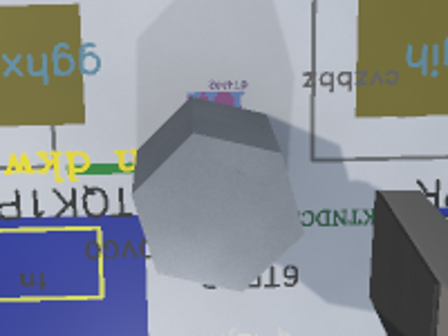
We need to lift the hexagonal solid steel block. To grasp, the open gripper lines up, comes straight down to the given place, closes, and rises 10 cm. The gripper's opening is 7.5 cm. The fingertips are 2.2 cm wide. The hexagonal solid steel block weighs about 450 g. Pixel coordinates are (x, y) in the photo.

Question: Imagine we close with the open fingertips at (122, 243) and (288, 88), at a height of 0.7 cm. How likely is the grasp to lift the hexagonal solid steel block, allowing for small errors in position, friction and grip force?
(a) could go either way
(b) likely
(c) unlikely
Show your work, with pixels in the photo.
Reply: Way in: clear.
The fingers overlap it by 2.6 cm from their tips.
Width at the pads: 5.1 cm
Once gripped, the pads press on it head-on.
Weight: about 450 g
Center of mass: (214, 189), 0.4 cm horizontally from the middle of where it's gripped
The pads can hold that.
Answer: b
